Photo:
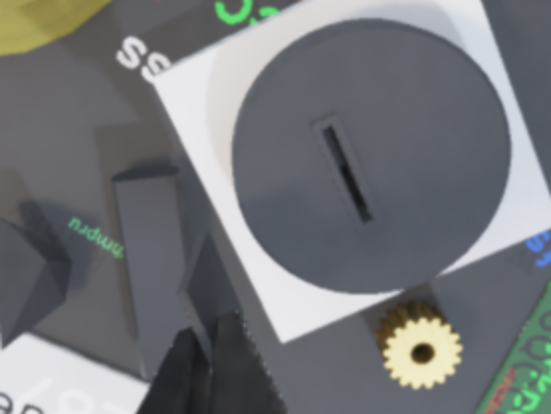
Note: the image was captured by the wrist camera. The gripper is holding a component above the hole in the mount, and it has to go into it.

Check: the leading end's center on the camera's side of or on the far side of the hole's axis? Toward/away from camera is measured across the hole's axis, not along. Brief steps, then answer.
Leading end at x=224, y=276, hole at x=348, y=175
Gap along the axis ≈ 11.4 mm
Pushed straight in, it lands at x=223, y=259
Its miss has a component of 47.3 px away from the camera
Scale that way ≈ 4.11 px/mm
Offset = 47.3 / 4.11 = 11.5 mm
So: far side

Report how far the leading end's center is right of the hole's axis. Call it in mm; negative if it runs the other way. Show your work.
Leading end at x=224, y=276, hole at x=348, y=175
Gap along the axis ≈ 11.4 mm
Pushed straight in, it lands at x=223, y=259
Its miss has a component of 142.6 px left
Scale that way ≈ 4.33 px/mm
Offset = 142.6 / 4.33 = 32.9 mm
So: -32.9

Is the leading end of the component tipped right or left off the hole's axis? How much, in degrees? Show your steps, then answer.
Leading end at x=224, y=276
30 mm back along its center line: x=207, y=340
If it were straight, that would be at x=226, y=332
The difference has a component of 20.5 px left
At about 5.22 px/mm, that's 20.5 / 5.22 = 3.9 mm
Its back end leans asin(3.9 / 30) = 7° that way, so its leading end points right
So: right, 7°
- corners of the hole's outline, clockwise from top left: x=322, y=130, x=332, y=125, x=372, y=219, x=363, y=223
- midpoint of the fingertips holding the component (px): x=212, y=330
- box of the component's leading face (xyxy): [199, 227, 247, 323]
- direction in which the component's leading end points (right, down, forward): [0.12, -0.38, 0.92]
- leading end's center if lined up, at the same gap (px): x=356, y=188
